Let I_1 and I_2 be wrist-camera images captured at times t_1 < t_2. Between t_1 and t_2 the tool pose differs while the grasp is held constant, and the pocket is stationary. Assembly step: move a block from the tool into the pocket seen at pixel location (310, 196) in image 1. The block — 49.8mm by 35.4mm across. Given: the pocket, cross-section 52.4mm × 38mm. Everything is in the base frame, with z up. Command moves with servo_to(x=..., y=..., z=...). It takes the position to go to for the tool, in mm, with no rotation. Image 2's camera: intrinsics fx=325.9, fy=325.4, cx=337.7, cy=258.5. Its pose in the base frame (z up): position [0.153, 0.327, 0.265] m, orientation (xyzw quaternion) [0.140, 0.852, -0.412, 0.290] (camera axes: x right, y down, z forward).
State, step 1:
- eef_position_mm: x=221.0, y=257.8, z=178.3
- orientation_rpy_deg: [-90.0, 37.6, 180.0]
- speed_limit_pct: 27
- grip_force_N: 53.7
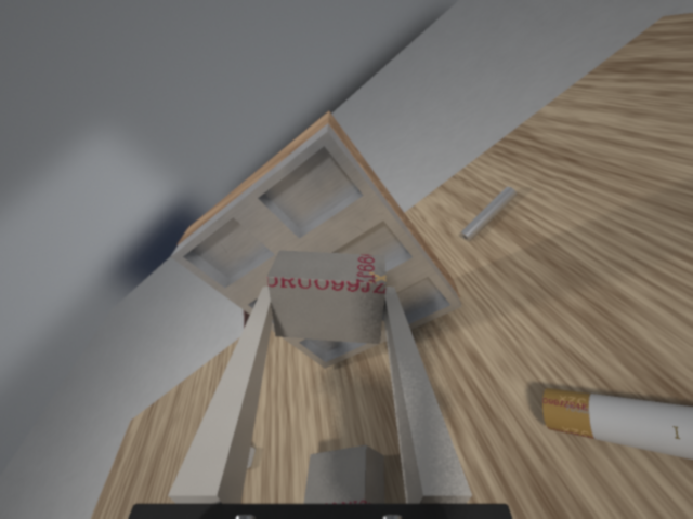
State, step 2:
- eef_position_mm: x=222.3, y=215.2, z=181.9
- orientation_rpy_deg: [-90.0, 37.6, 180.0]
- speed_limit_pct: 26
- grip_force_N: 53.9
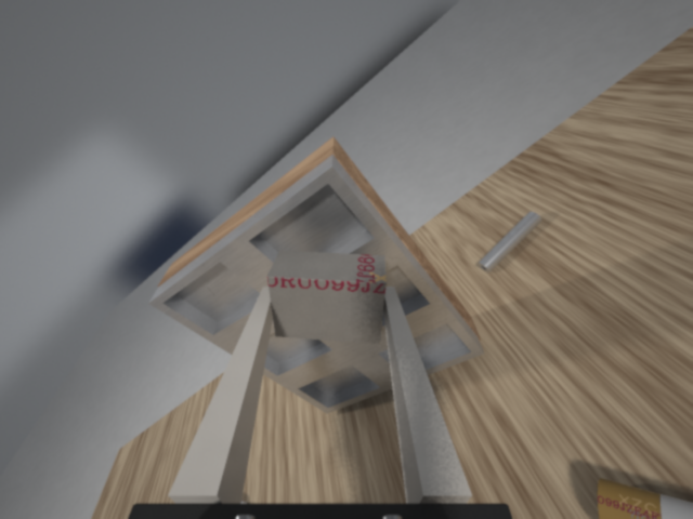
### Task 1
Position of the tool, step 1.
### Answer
x=221.0, y=257.8, z=178.3

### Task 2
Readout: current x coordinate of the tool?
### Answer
222.3 mm
